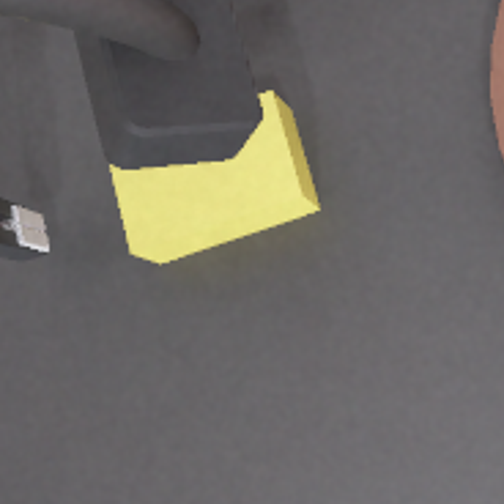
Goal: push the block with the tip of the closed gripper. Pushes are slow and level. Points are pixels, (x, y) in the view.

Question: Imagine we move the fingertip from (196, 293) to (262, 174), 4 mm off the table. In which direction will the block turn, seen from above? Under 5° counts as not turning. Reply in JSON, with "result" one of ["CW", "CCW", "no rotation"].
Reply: {"result": "CCW"}
